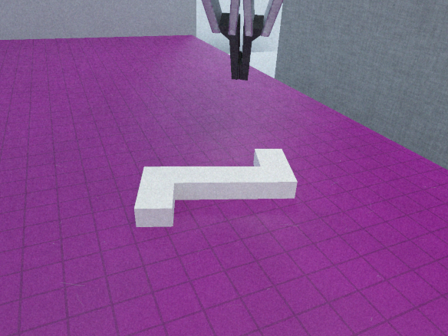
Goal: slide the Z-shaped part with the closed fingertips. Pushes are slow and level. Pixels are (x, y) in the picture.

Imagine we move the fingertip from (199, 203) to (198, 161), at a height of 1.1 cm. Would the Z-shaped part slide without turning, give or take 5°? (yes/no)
no
